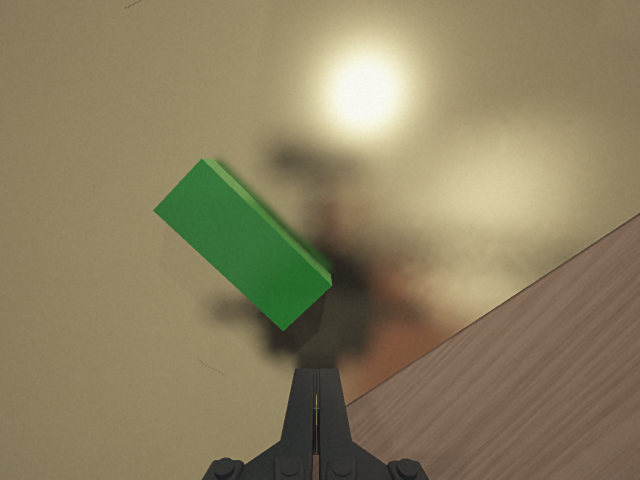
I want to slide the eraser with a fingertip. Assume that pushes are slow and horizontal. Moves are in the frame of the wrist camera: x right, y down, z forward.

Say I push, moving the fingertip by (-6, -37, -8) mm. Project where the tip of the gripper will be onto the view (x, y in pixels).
(298, 284)

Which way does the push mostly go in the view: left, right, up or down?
up

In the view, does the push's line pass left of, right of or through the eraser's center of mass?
Right of it

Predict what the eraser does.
It slides, and turns counterclockwise by about 10° (seen from above).
